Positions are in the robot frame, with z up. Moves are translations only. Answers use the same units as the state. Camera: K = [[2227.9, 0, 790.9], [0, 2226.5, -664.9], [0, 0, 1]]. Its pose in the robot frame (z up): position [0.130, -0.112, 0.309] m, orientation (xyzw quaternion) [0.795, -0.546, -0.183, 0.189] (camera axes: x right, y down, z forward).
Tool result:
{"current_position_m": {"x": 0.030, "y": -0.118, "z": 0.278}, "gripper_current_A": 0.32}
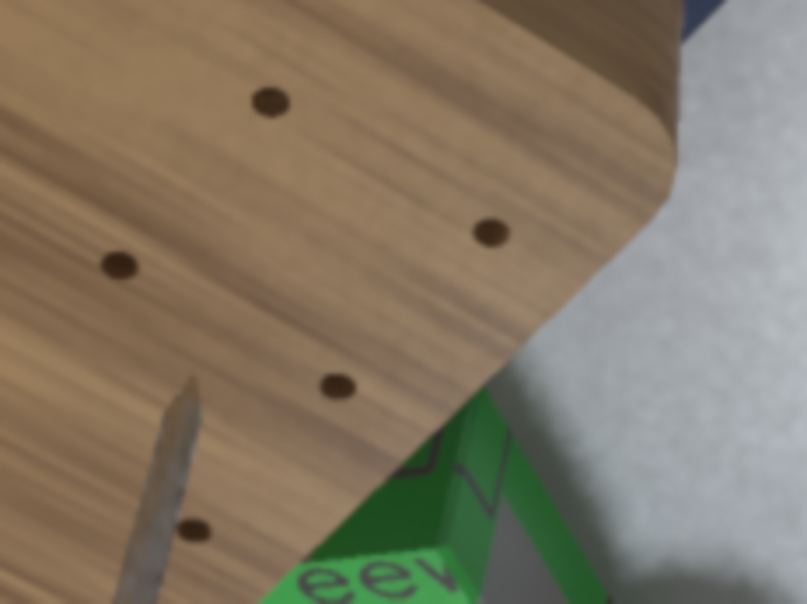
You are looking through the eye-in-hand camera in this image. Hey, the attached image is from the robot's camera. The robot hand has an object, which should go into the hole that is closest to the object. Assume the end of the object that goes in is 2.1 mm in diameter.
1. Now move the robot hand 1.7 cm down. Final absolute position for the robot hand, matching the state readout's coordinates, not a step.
{"x": 0.030, "y": -0.118, "z": 0.261}
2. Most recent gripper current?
0.32 A
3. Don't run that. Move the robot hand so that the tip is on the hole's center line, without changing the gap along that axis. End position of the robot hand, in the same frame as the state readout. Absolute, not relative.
{"x": 0.030, "y": -0.118, "z": 0.278}
